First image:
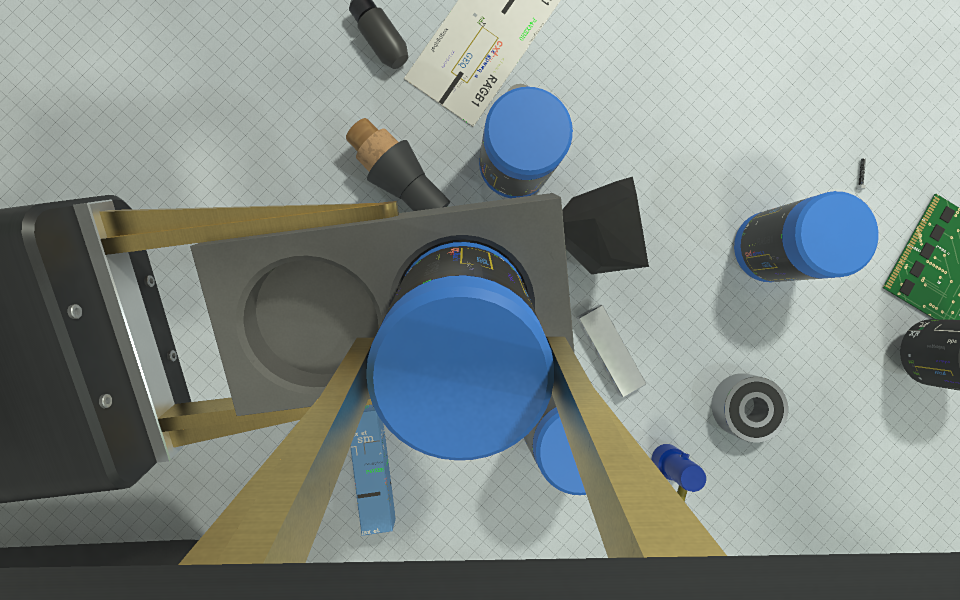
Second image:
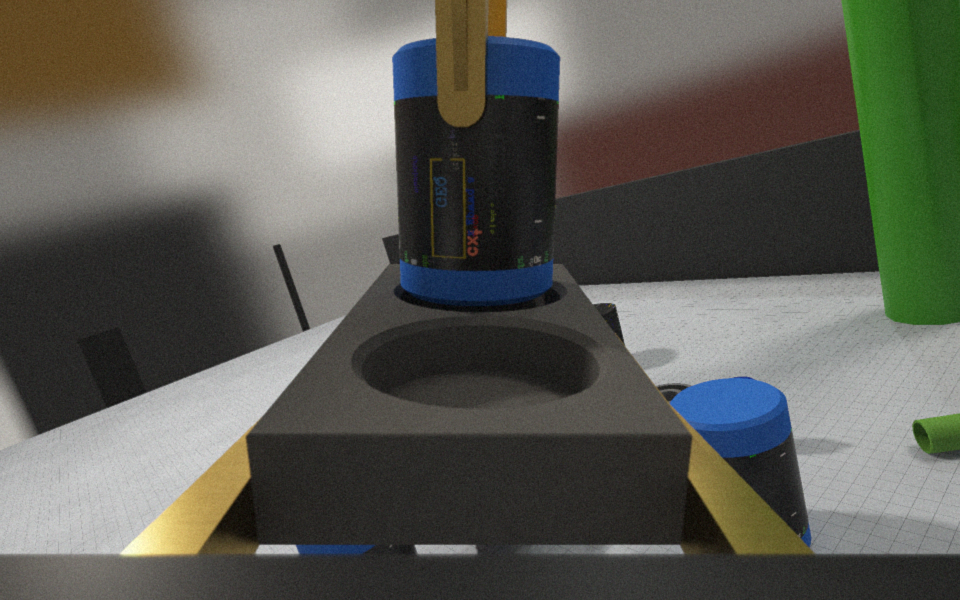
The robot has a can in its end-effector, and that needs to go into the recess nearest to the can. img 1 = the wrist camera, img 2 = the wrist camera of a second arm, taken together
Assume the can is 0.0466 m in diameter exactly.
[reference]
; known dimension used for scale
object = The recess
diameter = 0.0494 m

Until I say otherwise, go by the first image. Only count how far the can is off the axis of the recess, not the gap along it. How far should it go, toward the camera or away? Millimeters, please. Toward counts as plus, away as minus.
-1 mm
